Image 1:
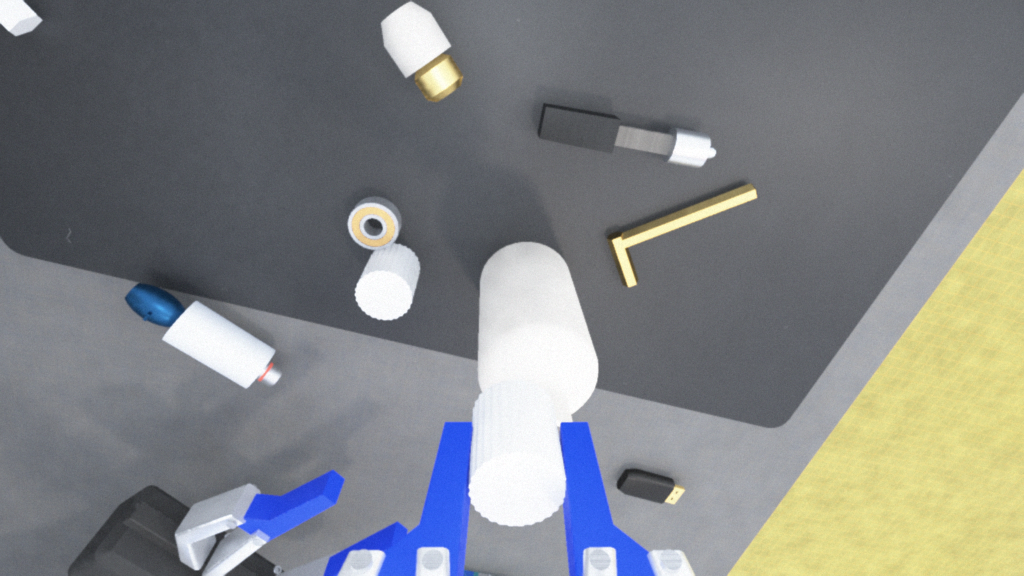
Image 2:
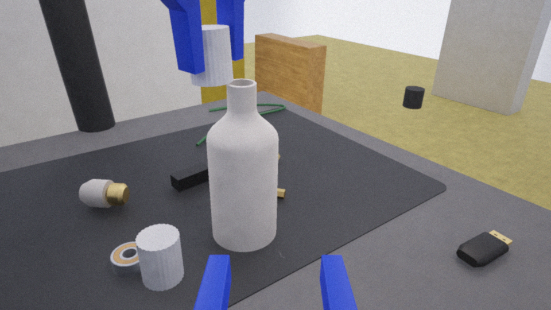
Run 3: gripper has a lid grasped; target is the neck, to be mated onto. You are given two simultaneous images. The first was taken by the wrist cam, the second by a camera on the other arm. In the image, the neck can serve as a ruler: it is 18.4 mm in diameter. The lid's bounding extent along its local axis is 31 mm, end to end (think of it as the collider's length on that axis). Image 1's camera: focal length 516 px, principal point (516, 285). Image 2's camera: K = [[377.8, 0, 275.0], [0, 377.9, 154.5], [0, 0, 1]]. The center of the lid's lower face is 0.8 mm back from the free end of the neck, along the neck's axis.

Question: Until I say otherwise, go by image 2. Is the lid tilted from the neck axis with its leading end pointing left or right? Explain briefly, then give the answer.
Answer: Leading end at (212, 81)
30 mm back along its center line: (207, 29)
If it were straight, that would be at (209, 29)
The difference has a component of 2.5 px left
At about 1.77 px/mm, that's 2.5 / 1.77 = 1.4 mm
Its tail end leans asin(1.4 / 30) = 3° that way, so its leading end points right
Final answer: Right
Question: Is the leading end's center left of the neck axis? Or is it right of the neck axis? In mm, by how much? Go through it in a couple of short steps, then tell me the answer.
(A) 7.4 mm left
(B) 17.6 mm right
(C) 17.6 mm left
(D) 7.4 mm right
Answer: Leading end at (212, 81), neck at (241, 82)
Gap along the axis ≈ 0.8 mm
Pushed straight on, it lands at (212, 82)
Its miss has a component of 29.0 px left
Scale that way ≈ 1.65 px/mm
Offset = 29.0 / 1.65 = 17.6 mm
Final answer: C
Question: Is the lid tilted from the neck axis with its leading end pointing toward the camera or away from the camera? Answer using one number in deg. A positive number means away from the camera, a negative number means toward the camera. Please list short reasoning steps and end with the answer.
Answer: If it were straight, the lid would be seen about 74° from end-on
It's seen about 76° from end-on
Its tail end leans 76 - 74 = 2° away from the camera, so its leading end points toward the camera
Final answer: -2
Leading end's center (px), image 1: (513, 413)
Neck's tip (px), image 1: (548, 442)
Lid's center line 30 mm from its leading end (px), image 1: (517, 486)
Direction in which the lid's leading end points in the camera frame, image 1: [-0.04, -0.41, 0.91]
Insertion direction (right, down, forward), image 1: [-0.05, -0.46, 0.89]
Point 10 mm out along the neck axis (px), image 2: (241, 66)
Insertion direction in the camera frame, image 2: [-0.02, 0.89, 0.45]
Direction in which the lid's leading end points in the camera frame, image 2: [0.03, 0.90, 0.43]
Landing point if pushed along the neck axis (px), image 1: (513, 411)
